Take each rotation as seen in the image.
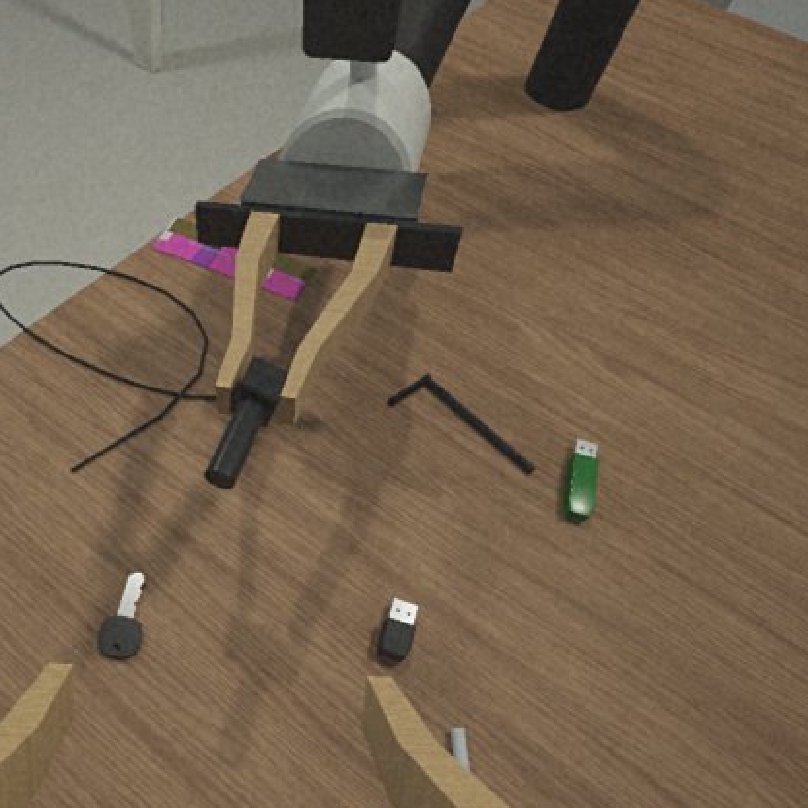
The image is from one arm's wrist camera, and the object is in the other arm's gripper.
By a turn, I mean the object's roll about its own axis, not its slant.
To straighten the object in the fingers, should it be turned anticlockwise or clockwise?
Anticlockwise

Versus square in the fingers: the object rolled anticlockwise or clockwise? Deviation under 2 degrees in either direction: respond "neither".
Clockwise

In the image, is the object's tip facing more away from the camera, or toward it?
Toward
